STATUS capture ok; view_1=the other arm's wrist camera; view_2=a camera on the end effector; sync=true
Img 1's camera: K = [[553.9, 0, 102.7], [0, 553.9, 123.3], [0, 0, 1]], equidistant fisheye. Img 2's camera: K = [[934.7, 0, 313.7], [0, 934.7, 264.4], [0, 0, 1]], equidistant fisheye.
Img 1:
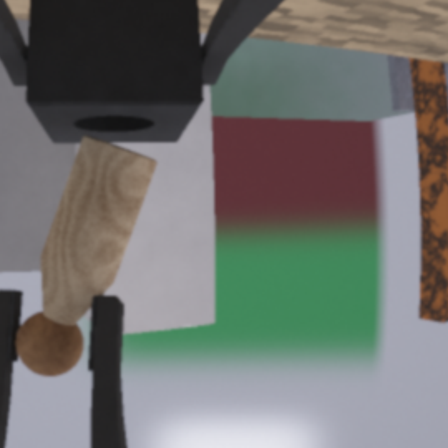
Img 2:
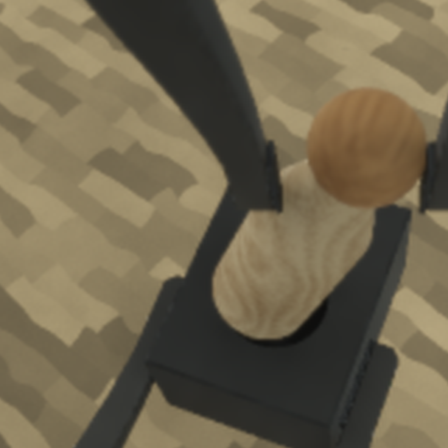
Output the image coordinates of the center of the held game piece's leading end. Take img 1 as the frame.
(120, 147)
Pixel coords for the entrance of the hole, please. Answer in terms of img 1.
(113, 124)
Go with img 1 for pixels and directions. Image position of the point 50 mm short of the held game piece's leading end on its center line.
(52, 336)
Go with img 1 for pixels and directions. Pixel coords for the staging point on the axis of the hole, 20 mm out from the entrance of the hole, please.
(114, 205)
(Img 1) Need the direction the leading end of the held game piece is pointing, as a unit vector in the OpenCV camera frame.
[0.34, -0.94, 0.06]
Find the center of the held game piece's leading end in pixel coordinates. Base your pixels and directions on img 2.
(261, 292)
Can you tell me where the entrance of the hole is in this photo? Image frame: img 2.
(276, 298)
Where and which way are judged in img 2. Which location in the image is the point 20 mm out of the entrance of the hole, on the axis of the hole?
(268, 252)
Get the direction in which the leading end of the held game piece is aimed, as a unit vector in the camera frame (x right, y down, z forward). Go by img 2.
[-0.33, 0.41, 0.85]
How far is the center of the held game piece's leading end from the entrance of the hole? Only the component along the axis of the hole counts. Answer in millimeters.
6.2 mm
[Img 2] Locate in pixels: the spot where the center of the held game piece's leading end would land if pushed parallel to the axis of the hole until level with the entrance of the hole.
(263, 305)
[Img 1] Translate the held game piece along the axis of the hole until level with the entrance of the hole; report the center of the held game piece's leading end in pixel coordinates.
(120, 122)
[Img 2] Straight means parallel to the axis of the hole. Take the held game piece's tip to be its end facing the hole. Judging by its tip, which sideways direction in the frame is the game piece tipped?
Left
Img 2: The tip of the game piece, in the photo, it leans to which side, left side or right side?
left
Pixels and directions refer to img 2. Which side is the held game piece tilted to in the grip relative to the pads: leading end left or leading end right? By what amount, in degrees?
left, 21°
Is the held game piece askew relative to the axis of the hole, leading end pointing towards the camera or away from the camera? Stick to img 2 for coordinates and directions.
away
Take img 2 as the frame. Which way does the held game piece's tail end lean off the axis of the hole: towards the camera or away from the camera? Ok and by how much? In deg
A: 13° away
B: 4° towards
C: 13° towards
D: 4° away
B
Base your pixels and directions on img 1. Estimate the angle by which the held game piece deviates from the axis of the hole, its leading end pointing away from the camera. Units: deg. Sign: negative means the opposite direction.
-8
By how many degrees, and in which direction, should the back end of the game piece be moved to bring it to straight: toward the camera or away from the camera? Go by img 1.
8°, toward the camera
